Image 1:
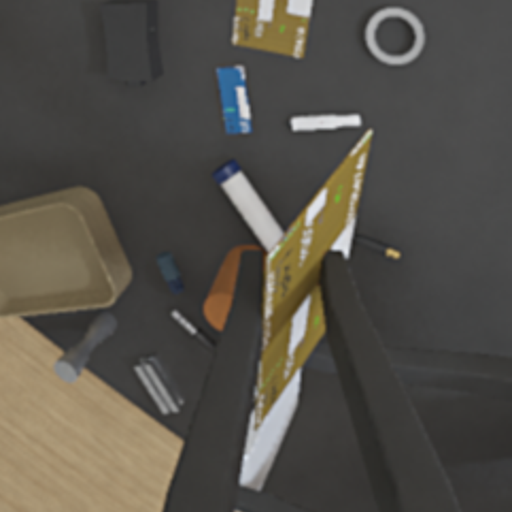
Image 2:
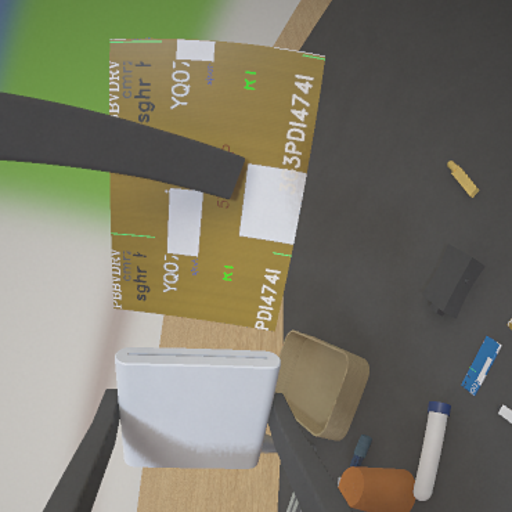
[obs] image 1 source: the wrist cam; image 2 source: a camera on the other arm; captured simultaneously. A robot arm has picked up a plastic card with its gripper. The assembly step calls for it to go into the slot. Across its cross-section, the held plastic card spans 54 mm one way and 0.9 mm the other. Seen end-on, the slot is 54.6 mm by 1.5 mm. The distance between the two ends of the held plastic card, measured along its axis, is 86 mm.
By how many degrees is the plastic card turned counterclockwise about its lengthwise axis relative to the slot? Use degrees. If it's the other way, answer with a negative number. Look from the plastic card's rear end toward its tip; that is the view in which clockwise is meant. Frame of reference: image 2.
-10
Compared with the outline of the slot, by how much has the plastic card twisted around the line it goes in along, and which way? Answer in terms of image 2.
Clockwise, 10°.
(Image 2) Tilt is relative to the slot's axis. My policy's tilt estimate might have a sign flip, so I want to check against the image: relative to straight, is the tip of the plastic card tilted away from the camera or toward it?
The tip is tilted away from the camera.
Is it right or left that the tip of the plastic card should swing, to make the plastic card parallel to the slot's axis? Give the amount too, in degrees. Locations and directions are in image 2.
2° right
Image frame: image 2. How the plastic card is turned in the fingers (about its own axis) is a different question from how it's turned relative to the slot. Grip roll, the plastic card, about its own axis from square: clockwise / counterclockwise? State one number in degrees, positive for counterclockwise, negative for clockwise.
-32
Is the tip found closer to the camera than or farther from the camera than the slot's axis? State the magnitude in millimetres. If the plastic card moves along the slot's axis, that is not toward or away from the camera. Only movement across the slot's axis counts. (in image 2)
13.8 mm closer
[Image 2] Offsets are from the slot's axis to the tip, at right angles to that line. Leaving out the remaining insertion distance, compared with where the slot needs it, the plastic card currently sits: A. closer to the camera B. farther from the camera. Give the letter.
A
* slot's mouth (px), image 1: (263, 385)
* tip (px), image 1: (296, 370)
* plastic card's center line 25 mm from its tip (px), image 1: (303, 329)
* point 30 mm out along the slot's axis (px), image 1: (263, 342)
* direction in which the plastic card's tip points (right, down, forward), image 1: [-0.02, 0.63, 0.78]
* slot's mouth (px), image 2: (198, 355)
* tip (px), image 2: (193, 318)
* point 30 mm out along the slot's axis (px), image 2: (203, 286)
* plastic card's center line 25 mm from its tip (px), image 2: (199, 249)
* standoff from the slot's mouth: 24.9 mm
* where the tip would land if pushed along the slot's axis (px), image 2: (190, 377)
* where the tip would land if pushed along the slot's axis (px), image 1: (293, 404)
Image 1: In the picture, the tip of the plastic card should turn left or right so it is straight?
right
